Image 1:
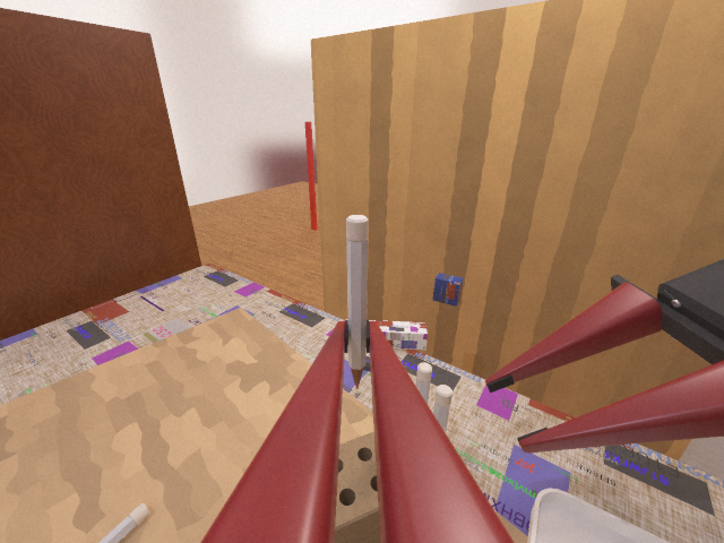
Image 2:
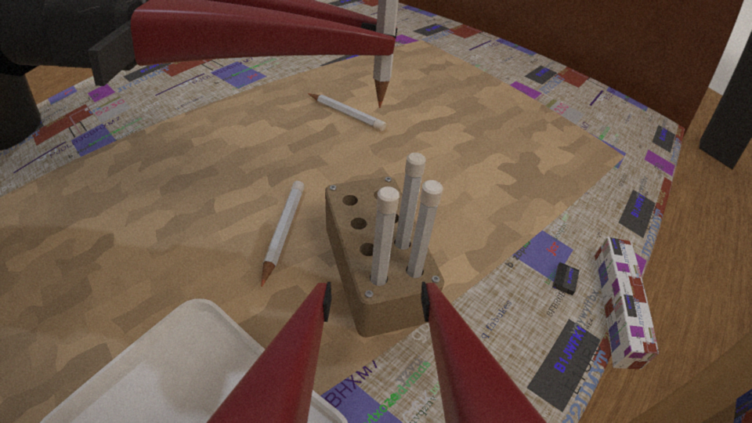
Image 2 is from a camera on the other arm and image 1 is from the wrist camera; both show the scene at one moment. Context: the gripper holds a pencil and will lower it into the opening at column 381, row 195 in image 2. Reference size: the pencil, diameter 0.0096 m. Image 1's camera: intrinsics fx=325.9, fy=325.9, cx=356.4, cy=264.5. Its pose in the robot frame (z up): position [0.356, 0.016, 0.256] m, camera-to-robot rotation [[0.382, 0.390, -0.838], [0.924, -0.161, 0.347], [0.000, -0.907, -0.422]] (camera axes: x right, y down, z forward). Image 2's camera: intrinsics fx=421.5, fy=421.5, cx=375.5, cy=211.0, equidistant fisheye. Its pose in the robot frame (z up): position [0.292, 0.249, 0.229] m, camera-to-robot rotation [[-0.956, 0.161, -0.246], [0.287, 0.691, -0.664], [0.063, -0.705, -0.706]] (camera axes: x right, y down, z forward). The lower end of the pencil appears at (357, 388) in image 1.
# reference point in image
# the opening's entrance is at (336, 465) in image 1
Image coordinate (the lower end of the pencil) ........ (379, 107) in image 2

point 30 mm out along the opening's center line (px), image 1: (334, 435)
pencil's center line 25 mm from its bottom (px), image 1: (357, 353)
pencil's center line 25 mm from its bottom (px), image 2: (383, 64)
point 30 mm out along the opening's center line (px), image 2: (384, 159)
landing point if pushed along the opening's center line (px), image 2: (371, 209)
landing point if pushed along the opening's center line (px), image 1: (357, 473)
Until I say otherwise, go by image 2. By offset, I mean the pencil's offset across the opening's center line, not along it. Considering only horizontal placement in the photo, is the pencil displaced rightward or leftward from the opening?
It's displaced leftward.
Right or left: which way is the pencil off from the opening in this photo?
It's off to the left.
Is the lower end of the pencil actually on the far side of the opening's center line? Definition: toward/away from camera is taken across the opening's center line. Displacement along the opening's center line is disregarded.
no
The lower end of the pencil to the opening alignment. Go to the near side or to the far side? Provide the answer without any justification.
far side
